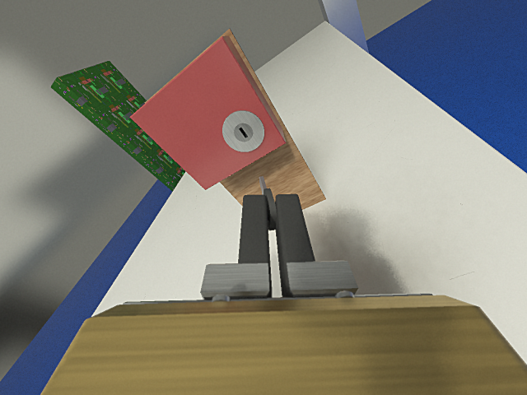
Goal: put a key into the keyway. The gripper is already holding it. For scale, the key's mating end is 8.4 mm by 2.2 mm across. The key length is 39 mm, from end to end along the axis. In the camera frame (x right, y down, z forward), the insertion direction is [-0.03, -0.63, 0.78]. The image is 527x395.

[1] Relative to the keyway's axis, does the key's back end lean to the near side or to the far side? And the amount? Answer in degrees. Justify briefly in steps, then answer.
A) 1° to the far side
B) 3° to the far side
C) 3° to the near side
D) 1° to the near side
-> Tip at (260, 178)
30 mm back along its center line: (269, 211)
If it were straight, that would be at (261, 209)
The difference has a component of 2.1 px to the far side
At about 1.36 px/mm, that's 2.1 / 1.36 = 1.5 mm
Its back end leans asin(1.5 / 30) = 3° that way, so its tip points to the near side
Answer: B
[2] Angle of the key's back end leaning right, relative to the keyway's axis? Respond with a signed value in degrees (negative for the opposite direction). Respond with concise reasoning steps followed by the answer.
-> Tip at (260, 178)
30 mm back along its center line: (269, 211)
If it were straight, that would be at (261, 209)
The difference has a component of 8.4 px right
At about 1.83 px/mm, that's 8.4 / 1.83 = 4.6 mm
Its back end leans asin(4.6 / 30) = 9° that way, so its tip points left
Answer: 9
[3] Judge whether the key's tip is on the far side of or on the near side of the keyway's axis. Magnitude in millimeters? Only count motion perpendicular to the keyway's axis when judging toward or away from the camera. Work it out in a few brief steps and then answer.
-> Tip at (260, 178), keyway at (243, 132)
Gap along the axis ≈ 38.0 mm
Pushed straight in, it lands at (259, 152)
Its miss has a component of 18.7 px to the far side
Scale that way ≈ 1.22 px/mm
Offset = 18.7 / 1.22 = 15.3 mm
Answer: far side, 15.3 mm
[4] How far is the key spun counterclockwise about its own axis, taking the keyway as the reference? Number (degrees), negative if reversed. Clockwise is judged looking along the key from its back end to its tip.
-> -32
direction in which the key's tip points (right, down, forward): [-0.18, -0.67, 0.72]
